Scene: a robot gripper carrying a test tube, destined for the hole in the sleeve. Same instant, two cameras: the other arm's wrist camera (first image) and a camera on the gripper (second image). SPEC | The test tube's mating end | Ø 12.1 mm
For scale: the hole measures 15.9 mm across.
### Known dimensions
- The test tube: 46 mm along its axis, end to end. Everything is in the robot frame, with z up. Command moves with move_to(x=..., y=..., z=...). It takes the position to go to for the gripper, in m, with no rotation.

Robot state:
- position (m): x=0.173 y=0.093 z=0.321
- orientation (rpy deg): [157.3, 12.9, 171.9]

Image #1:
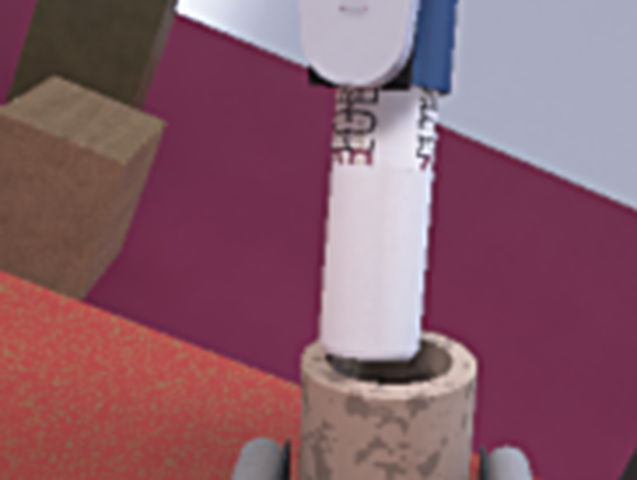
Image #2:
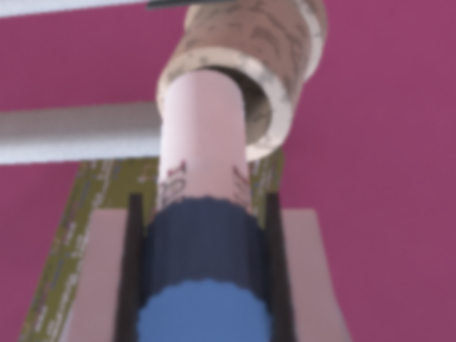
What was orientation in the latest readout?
[157.3, 12.9, 171.9]

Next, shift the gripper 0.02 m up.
move_to(x=0.173, y=0.093, z=0.341)
